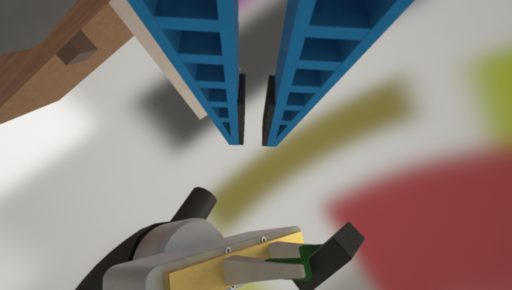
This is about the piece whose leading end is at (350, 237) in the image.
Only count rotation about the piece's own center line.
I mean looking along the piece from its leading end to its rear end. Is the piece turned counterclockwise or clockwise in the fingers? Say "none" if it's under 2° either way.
Counterclockwise
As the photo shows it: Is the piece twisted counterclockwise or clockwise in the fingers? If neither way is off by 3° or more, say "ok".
Counterclockwise
